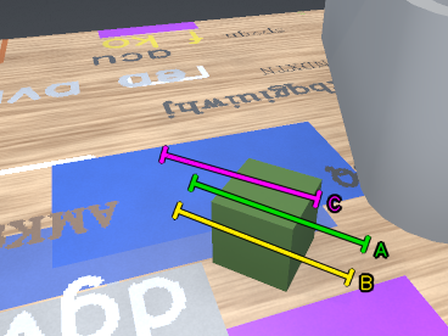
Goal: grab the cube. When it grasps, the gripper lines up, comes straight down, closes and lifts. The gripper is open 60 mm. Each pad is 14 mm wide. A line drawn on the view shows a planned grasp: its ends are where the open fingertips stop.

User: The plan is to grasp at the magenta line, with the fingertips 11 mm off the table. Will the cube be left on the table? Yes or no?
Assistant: Yes
